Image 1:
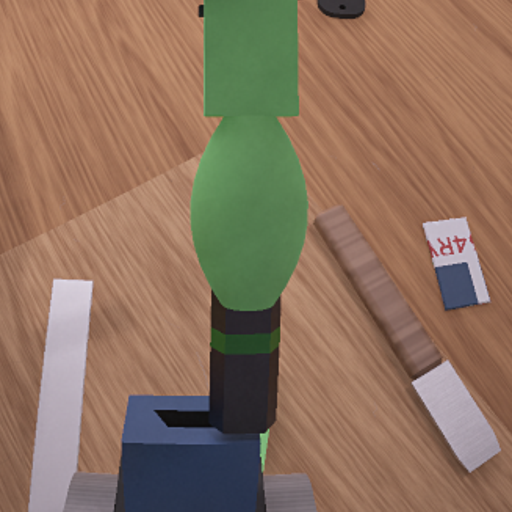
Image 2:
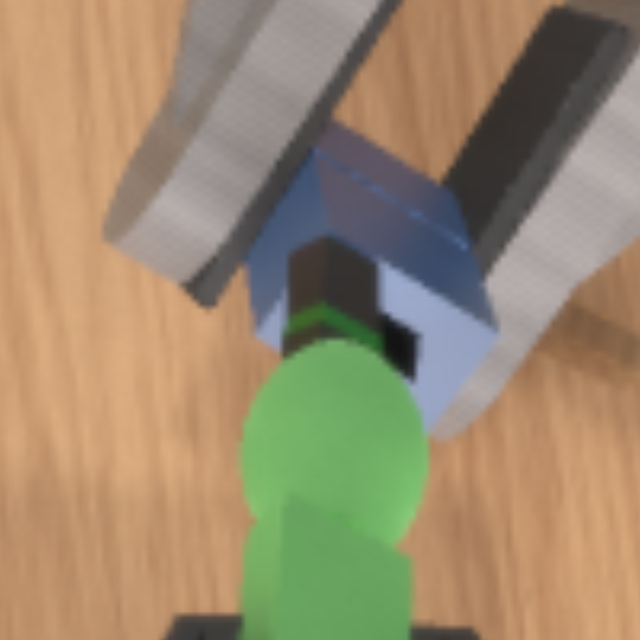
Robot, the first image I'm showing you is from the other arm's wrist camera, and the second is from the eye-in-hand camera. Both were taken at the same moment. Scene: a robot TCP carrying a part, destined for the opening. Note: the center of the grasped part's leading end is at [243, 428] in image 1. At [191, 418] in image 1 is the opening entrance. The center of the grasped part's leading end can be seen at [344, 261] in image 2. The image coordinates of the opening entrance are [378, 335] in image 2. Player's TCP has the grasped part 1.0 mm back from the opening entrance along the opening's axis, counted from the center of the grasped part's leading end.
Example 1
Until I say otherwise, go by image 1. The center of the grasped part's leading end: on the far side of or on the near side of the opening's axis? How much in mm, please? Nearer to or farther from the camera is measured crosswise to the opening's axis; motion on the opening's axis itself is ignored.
Near side, 2.7 mm
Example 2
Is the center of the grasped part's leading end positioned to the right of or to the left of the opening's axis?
Right
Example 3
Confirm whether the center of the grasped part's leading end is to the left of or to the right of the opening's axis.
Right
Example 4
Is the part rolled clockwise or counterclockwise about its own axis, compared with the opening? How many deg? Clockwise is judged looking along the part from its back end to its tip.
Counterclockwise, 1 degree
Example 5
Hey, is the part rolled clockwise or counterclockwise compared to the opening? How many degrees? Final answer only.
Counterclockwise, 1 degree
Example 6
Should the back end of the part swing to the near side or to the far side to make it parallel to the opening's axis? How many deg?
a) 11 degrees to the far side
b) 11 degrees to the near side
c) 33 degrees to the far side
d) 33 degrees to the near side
b
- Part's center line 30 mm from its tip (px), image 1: [249, 71]
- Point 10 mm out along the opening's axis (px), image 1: [192, 323]
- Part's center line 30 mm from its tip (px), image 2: [327, 592]
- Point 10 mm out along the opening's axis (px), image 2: [395, 409]
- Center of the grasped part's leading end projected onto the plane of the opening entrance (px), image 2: [342, 255]
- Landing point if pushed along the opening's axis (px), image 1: [243, 437]
